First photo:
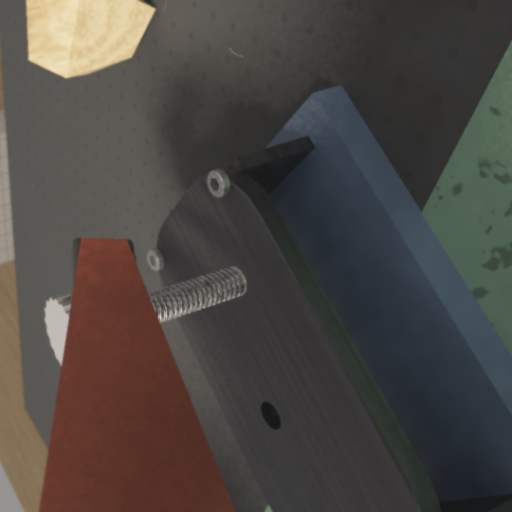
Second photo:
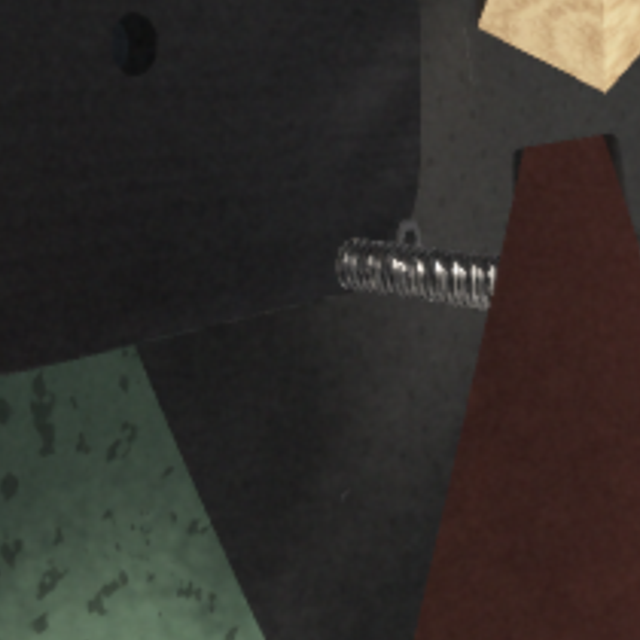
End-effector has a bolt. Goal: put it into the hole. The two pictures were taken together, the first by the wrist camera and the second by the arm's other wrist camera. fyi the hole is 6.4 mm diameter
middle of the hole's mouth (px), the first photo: (270, 415)
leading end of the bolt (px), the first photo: (237, 280)
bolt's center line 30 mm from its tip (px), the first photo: (98, 326)
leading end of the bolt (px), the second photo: (349, 263)
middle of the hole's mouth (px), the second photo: (134, 44)
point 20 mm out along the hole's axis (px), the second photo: (287, 37)
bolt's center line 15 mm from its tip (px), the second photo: (463, 278)
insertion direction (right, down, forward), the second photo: [-0.85, -0.05, 0.52]
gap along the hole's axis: 7.2 mm
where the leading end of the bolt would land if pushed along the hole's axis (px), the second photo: (300, 258)
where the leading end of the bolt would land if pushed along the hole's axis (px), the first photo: (268, 269)
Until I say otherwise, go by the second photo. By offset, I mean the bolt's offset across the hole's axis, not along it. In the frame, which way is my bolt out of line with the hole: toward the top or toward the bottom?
bottom
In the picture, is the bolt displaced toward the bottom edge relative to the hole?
Yes
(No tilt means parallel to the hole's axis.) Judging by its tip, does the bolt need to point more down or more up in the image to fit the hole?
down
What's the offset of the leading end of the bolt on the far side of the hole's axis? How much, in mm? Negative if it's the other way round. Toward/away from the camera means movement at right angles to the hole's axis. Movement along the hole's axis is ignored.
27.3
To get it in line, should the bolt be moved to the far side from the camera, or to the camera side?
To the camera side, 27.3 mm.
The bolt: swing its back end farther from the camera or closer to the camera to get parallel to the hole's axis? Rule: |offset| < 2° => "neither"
neither
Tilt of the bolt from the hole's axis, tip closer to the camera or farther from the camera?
closer
